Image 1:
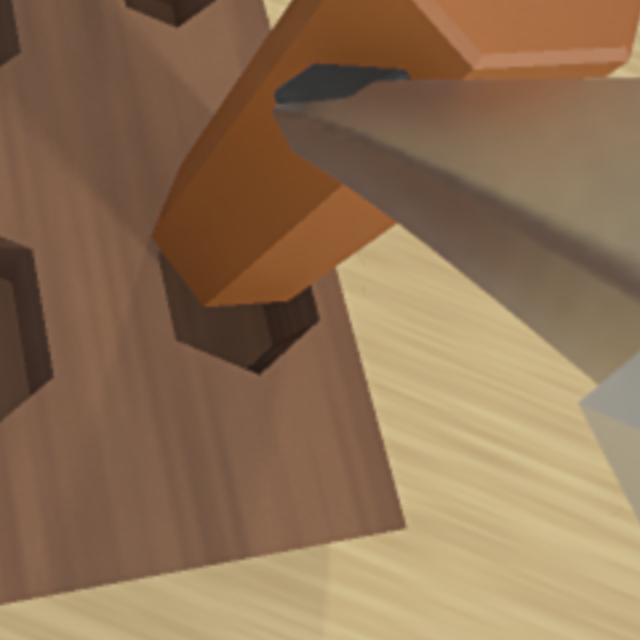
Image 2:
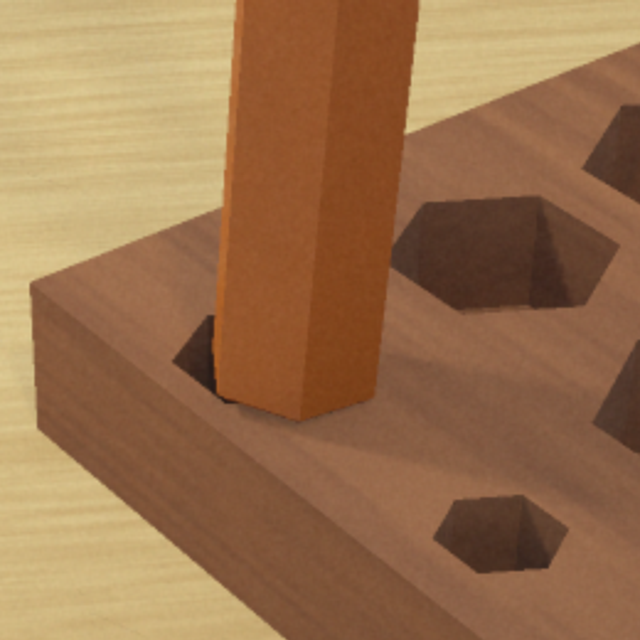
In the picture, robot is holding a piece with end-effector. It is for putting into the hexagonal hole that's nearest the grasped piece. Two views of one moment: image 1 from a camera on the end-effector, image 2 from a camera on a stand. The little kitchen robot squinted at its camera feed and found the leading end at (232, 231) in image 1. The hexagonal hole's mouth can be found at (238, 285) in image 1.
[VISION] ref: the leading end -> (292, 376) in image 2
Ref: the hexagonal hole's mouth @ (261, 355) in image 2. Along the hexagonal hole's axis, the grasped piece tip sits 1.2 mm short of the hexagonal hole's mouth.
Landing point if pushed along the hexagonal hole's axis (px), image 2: (292, 382)

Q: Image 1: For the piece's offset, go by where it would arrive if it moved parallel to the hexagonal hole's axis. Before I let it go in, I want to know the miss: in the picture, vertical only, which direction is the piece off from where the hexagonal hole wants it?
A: Up

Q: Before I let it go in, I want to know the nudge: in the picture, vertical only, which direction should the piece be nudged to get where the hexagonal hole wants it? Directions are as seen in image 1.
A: Down

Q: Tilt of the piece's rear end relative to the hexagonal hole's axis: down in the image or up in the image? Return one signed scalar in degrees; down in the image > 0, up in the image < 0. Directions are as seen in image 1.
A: 1

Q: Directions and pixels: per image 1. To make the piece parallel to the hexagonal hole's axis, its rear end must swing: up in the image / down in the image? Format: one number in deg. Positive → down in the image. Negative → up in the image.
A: -1

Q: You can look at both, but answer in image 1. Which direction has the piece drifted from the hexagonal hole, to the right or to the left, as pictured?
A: It has drifted to the left.

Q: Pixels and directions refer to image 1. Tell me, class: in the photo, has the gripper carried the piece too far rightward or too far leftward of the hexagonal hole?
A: It has carried it too far leftward.
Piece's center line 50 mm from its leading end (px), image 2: (316, 109)
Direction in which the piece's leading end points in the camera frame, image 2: [-0.04, 0.77, 0.64]
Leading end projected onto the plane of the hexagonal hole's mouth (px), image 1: (230, 233)
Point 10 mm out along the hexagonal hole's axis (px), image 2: (262, 307)
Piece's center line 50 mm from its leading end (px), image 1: (321, 139)
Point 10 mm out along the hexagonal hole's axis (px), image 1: (257, 272)

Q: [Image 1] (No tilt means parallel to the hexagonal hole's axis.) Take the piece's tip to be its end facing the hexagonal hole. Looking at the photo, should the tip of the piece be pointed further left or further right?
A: It should be pointed further left.

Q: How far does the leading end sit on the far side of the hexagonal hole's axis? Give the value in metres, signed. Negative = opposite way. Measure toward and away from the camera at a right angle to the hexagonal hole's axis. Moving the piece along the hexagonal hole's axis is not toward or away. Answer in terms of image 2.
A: -0.008

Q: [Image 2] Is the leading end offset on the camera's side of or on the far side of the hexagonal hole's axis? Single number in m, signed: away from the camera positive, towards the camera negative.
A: -0.008
